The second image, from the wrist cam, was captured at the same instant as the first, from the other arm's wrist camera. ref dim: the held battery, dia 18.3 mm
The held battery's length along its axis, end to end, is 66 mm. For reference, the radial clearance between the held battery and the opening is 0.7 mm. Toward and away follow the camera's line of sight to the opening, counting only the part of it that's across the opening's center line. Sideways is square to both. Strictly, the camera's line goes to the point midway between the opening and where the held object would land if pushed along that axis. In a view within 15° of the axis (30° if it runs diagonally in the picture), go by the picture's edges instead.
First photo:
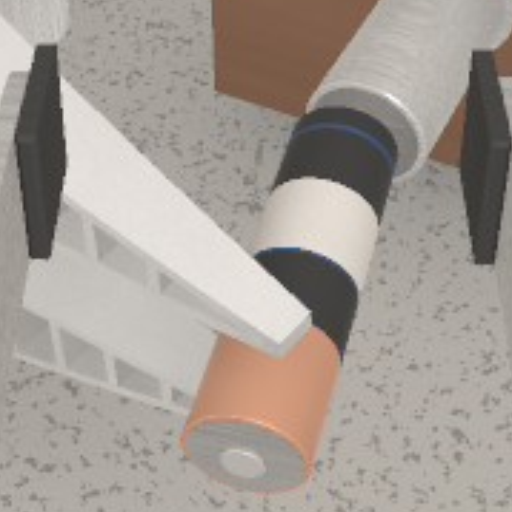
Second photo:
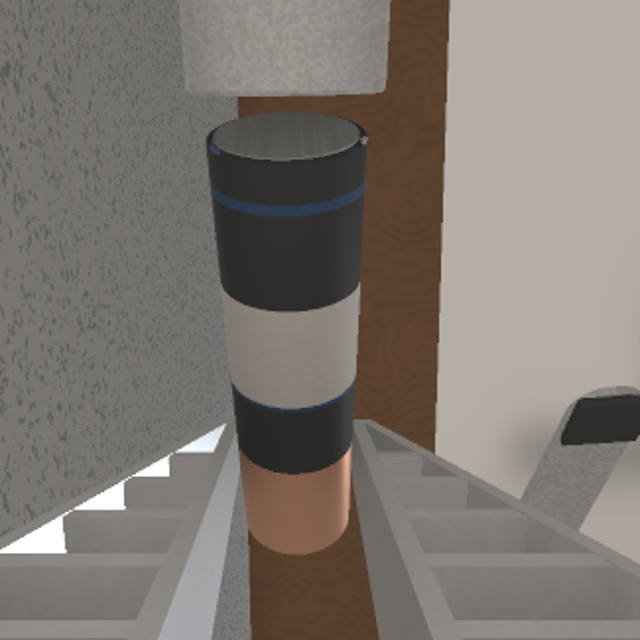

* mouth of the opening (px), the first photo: (364, 134)
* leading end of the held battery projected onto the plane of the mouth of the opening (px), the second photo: (286, 93)
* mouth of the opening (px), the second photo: (286, 92)
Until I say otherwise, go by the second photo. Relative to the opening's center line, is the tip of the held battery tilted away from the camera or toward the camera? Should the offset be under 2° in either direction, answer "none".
toward
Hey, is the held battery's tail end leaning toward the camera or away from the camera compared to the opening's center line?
away
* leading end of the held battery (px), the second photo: (286, 133)
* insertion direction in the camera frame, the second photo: [-0.01, -0.88, -0.47]
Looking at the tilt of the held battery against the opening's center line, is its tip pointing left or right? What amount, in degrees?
left, 1°
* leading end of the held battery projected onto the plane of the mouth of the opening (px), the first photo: (354, 131)
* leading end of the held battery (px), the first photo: (344, 146)
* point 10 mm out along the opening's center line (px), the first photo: (340, 171)
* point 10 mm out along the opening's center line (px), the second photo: (287, 185)
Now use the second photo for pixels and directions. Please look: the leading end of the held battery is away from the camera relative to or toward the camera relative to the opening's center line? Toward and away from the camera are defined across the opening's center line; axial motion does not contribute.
toward
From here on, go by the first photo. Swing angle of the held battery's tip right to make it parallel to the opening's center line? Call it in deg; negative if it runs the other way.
+11
